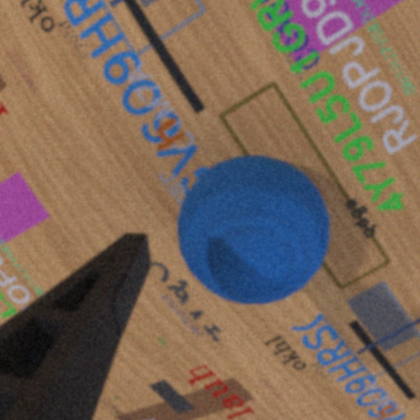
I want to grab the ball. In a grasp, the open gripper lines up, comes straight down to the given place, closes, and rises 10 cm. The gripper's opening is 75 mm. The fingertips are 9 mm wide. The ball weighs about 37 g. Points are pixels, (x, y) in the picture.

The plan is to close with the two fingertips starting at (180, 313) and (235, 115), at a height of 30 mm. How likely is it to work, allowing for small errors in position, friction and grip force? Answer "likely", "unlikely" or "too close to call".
too close to call
